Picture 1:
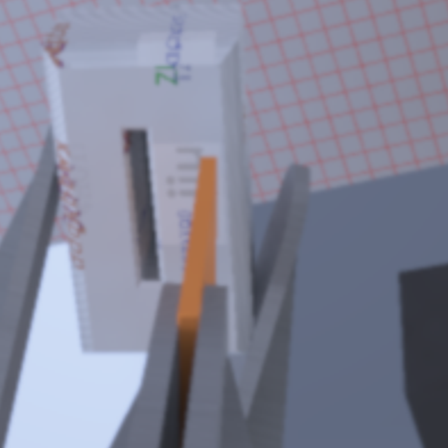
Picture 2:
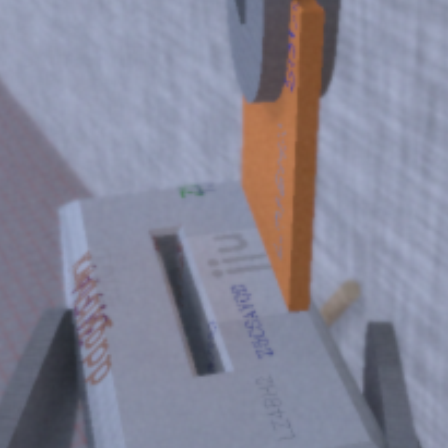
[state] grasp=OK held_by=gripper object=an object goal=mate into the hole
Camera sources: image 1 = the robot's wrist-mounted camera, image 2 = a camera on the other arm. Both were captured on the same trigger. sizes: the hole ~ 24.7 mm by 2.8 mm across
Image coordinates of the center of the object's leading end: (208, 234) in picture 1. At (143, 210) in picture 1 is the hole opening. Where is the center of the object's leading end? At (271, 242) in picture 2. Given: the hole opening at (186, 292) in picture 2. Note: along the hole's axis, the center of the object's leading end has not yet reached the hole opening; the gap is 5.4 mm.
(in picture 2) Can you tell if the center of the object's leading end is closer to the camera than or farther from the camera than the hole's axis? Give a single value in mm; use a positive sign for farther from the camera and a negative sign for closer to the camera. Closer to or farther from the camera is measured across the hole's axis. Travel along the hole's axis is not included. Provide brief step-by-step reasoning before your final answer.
Picture 2: leading end at (271, 242), hole at (186, 292)
Picture 1: leading end at (208, 234), hole at (143, 210)
Let g be the gap along the axis, d the offset away from picture 2's camera, and s the offset to the right in picture 2
s ≈ 9.3 mm
In picture 2 it looks 5.1 mm out along the axis: 0.79 g + 0.61 d - 0.03 s = 5.1
In picture 1 it looks 1.2 mm out along the axis: 0.55 g - 0.84 d - 0.02 s = 1.2
Solving: g = 5.4 mm, d = 1.9 mm
Answer: +1.9
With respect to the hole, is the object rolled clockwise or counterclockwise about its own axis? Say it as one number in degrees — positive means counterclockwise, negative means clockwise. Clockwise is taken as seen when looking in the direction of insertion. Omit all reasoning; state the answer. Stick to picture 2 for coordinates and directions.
-4
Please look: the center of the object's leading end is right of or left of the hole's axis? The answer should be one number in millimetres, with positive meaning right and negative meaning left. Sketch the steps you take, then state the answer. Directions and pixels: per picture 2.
Leading end at (271, 242), hole at (186, 292)
Gap along the axis ≈ 5.4 mm
Pushed straight in, it lands at (270, 283)
Its miss has a component of 83.7 px right
Scale that way ≈ 9.0 px/mm
Offset = 83.7 / 9.0 = 9.3 mm
Answer: +9.3
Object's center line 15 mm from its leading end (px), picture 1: (200, 305)
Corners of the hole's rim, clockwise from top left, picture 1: (125, 131), (146, 131), (160, 284), (141, 284)
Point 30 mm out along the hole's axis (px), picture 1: (109, 356)
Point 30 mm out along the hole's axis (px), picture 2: (184, 43)
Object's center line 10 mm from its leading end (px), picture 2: (274, 163)
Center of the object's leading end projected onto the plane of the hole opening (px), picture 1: (211, 212)
